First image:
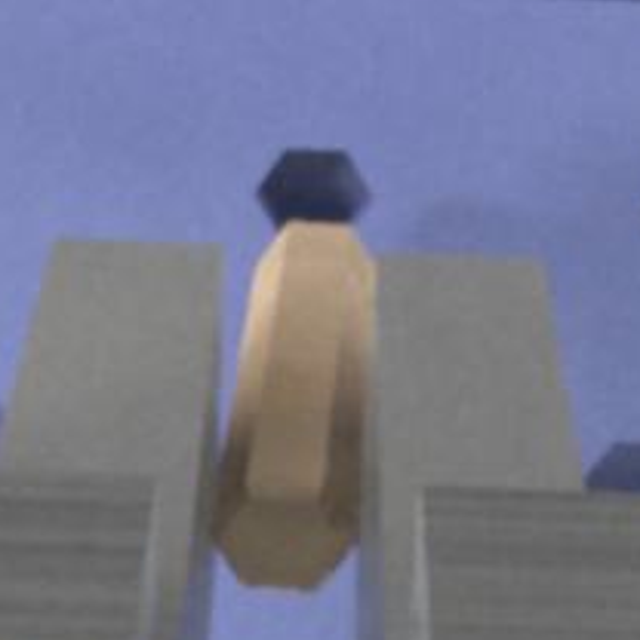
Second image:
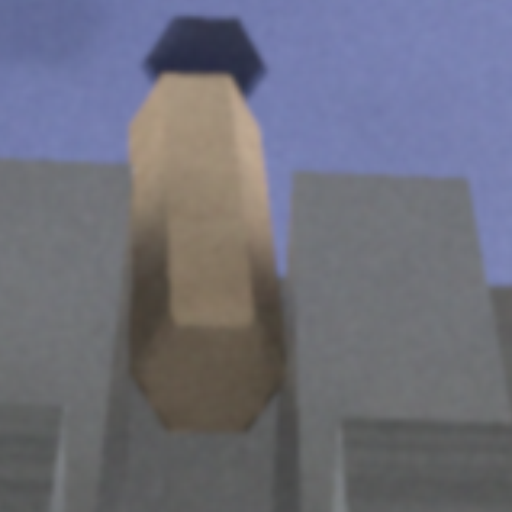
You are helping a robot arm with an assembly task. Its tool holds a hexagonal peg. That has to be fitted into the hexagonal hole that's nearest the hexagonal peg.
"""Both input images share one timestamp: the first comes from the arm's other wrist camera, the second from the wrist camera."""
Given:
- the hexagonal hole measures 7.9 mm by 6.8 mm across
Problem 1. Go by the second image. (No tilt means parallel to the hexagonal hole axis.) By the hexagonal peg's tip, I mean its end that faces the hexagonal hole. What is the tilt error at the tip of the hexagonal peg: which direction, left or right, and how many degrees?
Left, 2°
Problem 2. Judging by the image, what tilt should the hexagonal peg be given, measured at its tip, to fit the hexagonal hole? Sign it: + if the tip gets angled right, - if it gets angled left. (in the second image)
2°
